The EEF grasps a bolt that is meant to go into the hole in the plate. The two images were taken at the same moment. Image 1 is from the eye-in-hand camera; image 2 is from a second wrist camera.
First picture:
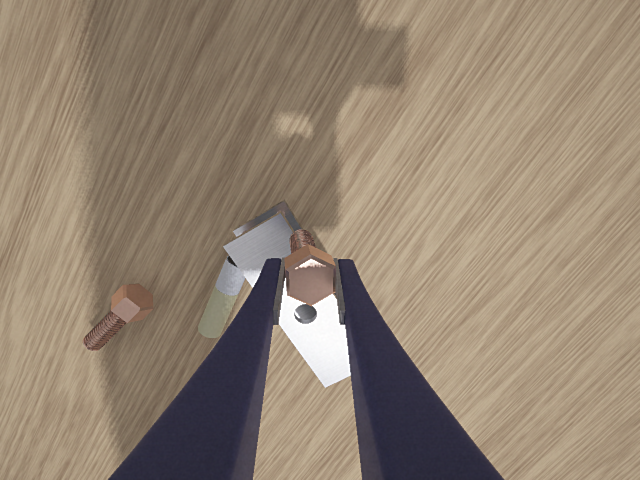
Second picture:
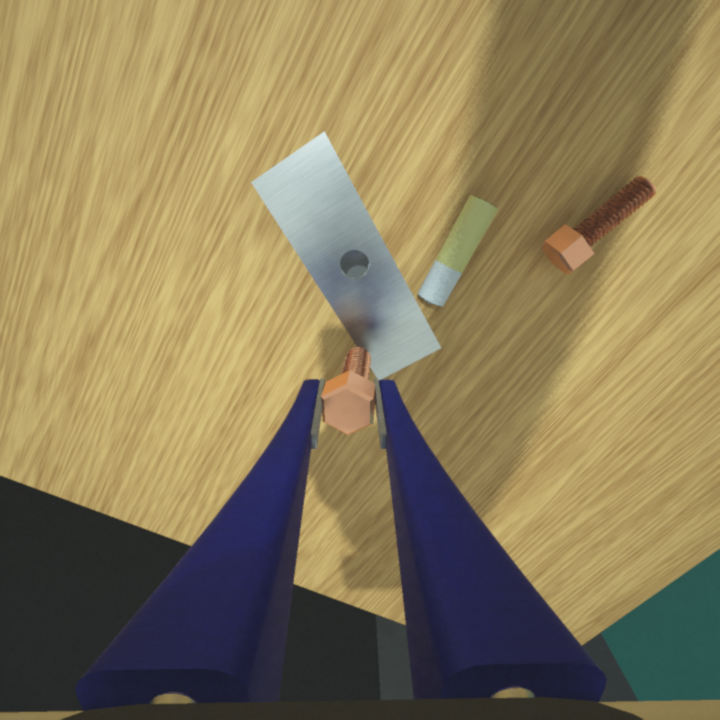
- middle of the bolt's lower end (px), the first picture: (301, 240)
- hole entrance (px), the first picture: (305, 314)
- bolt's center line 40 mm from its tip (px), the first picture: (309, 275)
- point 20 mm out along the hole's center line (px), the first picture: (305, 336)
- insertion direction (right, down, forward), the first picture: [-0.02, -0.34, 0.94]
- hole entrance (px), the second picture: (354, 265)
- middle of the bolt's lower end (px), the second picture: (358, 358)
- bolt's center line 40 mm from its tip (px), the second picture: (349, 402)
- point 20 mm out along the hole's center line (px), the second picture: (354, 275)
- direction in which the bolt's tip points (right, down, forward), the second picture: [0.09, -0.42, 0.90]
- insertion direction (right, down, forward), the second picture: [-0.02, -0.42, 0.91]
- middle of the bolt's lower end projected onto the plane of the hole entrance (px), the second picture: (358, 356)
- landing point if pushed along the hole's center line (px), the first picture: (301, 238)
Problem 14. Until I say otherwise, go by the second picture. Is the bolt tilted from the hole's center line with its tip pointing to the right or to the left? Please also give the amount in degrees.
right, 6°
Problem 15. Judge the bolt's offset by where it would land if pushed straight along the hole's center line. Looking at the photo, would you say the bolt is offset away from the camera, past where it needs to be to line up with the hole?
Yes
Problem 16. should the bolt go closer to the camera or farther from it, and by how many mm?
closer to the camera, 42.6 mm
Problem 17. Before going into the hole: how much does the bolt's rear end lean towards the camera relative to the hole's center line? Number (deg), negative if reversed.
0
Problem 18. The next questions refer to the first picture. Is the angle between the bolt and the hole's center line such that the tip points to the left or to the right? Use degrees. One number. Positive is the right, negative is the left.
-6
